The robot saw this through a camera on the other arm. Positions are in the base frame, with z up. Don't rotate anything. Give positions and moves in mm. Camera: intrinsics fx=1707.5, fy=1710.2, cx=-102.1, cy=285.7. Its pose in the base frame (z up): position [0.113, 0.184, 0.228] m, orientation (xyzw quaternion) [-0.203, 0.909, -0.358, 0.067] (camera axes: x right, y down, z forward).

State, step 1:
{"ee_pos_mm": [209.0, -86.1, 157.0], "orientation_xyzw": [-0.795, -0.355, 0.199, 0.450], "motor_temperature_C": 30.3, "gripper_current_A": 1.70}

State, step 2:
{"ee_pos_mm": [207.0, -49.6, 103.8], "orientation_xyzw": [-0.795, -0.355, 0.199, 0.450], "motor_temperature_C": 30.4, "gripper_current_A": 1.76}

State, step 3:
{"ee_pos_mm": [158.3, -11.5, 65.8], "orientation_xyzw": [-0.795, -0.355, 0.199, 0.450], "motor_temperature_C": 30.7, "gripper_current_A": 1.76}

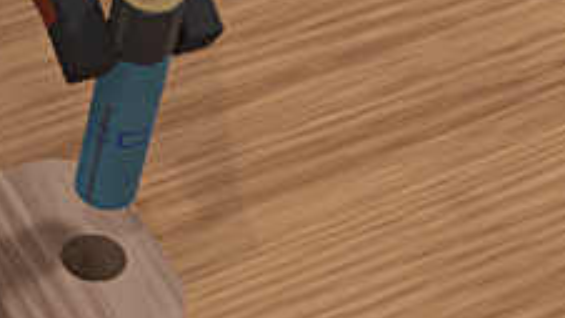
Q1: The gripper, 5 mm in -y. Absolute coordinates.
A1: [158.3, -16.5, 65.8]
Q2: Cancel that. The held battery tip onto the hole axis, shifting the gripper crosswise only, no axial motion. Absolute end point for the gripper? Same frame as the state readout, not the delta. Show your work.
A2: Now at [158.3, -11.5, 65.8]
Move by [-1.7, 7.6, 0.0]
x: 158.3 - 1.7 = 156.6
y: -11.5 + 7.6 = -3.9
z: 65.8 + 0.0 = 65.8
Answer: [156.6, -3.9, 65.8]
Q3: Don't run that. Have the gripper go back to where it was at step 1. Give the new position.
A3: [209.0, -86.1, 157.0]
